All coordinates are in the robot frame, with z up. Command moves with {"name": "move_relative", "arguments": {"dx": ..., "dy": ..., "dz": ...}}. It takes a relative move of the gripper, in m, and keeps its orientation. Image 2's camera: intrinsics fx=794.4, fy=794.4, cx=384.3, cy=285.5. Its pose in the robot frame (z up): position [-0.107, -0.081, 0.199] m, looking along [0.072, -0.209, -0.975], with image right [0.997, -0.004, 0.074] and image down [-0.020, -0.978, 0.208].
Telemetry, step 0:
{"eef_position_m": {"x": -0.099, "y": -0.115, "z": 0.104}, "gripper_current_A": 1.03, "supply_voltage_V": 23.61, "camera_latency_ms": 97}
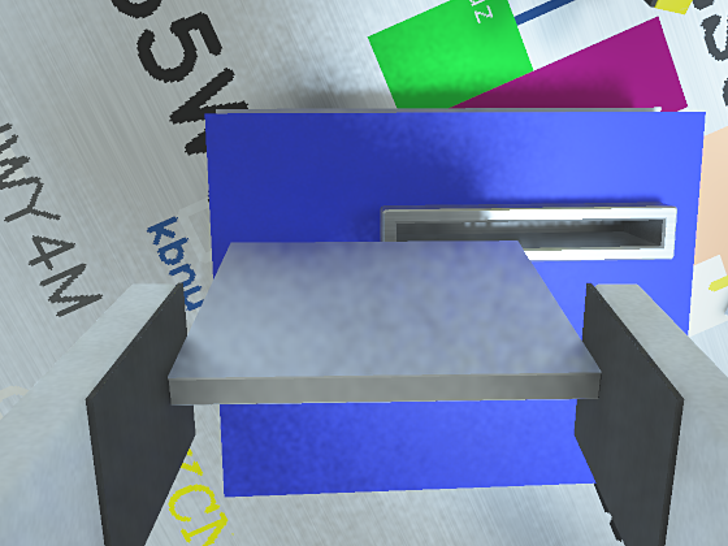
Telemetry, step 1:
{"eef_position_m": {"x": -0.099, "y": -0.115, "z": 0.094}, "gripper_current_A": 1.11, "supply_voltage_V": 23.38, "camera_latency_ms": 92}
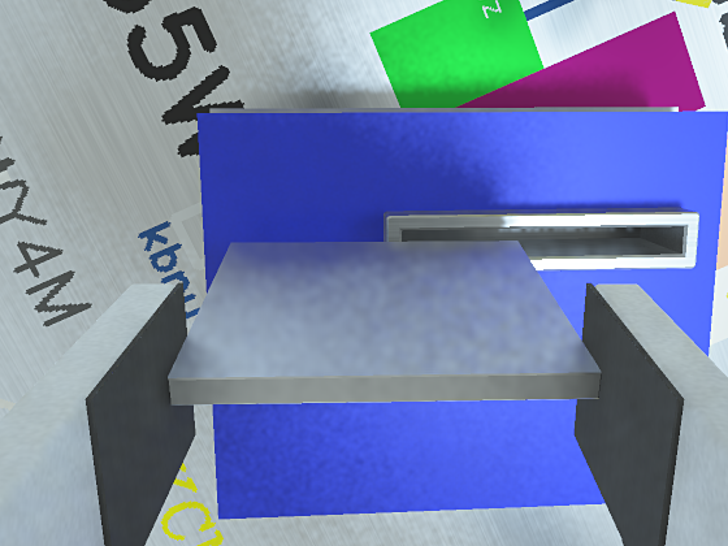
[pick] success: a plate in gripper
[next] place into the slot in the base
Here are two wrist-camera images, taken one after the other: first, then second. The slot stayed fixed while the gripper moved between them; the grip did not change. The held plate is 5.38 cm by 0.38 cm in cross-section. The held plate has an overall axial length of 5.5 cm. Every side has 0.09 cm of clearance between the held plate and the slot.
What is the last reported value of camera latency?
92 ms
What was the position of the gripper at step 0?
{"x": -0.099, "y": -0.115, "z": 0.104}
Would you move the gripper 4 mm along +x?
{"name": "move_relative", "arguments": {"dx": 0.004, "dy": 0.000, "dz": 0.000}}
